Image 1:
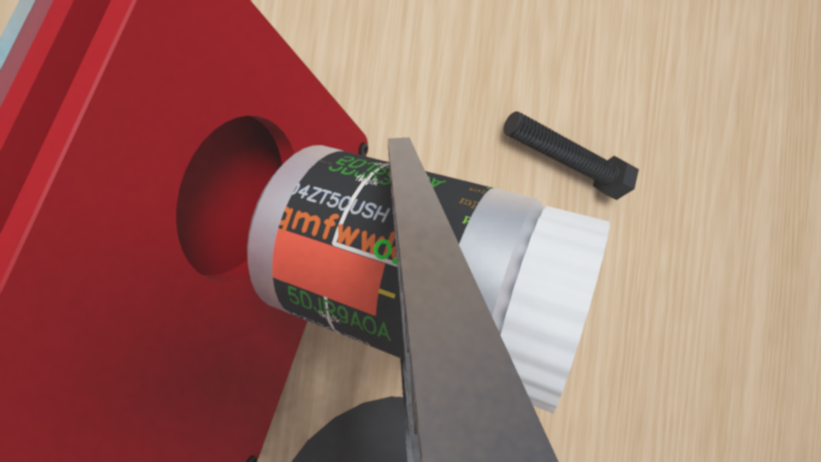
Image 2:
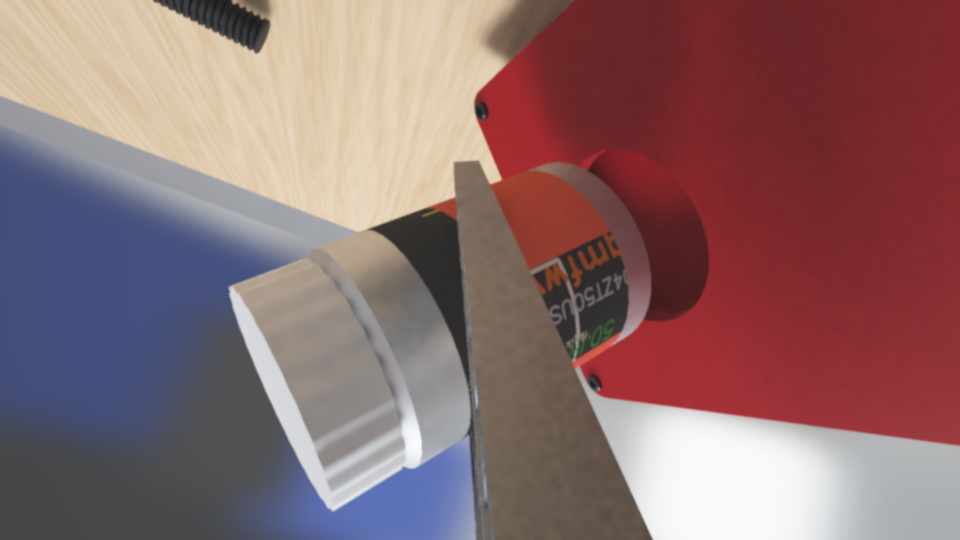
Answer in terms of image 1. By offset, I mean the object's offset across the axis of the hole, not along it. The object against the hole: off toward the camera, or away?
away
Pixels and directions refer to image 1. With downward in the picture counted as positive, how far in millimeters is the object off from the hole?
+2.3 mm
